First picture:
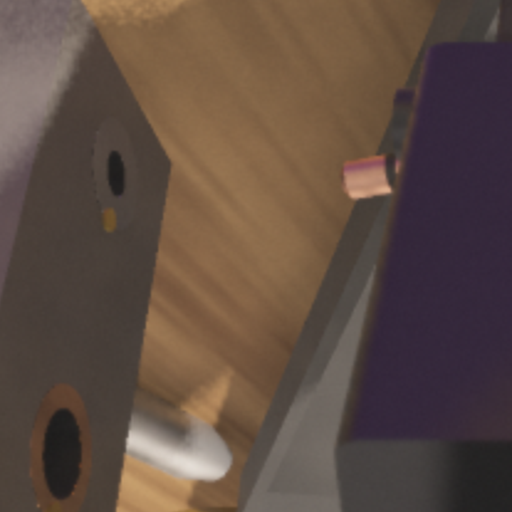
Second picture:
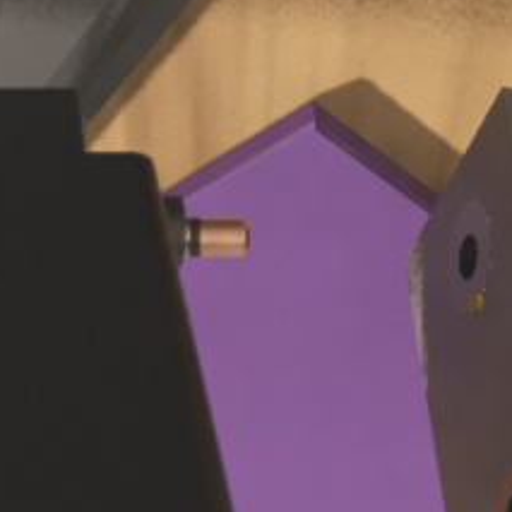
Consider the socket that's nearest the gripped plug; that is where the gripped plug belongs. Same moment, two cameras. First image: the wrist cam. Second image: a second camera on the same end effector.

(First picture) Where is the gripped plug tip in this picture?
(345, 181)
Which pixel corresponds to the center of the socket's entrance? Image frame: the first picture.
(115, 173)
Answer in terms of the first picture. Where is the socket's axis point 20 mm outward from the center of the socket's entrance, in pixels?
(343, 158)
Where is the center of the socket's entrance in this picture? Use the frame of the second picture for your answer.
(468, 257)
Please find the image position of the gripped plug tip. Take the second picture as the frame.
(249, 237)
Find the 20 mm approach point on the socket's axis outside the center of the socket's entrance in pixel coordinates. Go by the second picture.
(241, 241)
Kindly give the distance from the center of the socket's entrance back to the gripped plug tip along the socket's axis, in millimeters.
19.8
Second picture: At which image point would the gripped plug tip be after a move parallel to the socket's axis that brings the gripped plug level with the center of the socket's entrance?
(479, 253)
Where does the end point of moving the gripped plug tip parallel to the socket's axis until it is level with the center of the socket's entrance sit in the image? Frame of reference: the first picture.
(122, 196)
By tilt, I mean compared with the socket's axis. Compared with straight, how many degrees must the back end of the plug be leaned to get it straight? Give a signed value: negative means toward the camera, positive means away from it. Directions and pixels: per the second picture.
-7°
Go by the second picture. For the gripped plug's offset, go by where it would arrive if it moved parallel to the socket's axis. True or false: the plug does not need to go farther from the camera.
False
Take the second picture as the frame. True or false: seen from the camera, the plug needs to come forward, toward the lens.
False
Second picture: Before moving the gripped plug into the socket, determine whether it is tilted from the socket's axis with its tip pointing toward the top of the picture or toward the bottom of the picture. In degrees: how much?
4° up
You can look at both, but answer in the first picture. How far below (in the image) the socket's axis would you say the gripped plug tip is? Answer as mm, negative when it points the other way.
2.1
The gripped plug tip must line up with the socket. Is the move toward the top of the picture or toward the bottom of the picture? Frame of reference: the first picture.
Up
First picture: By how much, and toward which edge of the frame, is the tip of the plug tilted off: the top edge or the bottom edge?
6° toward the bottom edge
